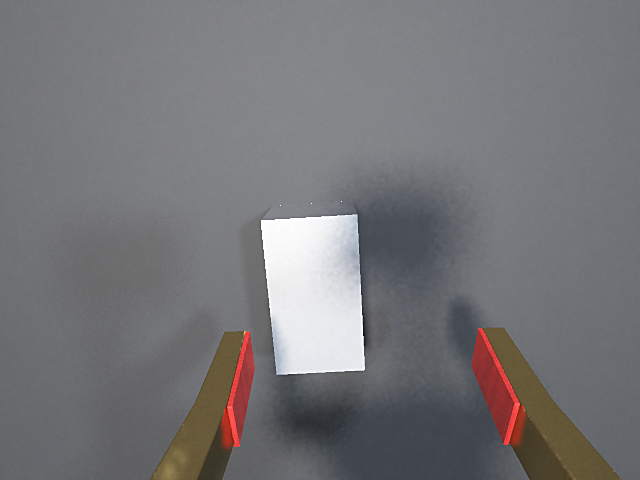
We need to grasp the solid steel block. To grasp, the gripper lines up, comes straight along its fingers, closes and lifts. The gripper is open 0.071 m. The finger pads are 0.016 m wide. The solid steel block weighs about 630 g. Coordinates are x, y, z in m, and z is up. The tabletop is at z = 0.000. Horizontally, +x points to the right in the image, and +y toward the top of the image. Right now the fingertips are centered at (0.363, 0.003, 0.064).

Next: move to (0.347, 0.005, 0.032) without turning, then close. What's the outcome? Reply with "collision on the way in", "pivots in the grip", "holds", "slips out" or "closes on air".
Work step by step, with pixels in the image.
Open fingertips: (227, 305) and (407, 302)
Their height above the table: 0.032 m
Way in: clear.
The fingers overlap it by 0.006 m from their tips.
Width at the pads: 0.035 m
Once gripped, the pads press on it head-on.
Weight: about 630 g
Center of mass: (316, 282)
The pads can hold that.
Answer: holds
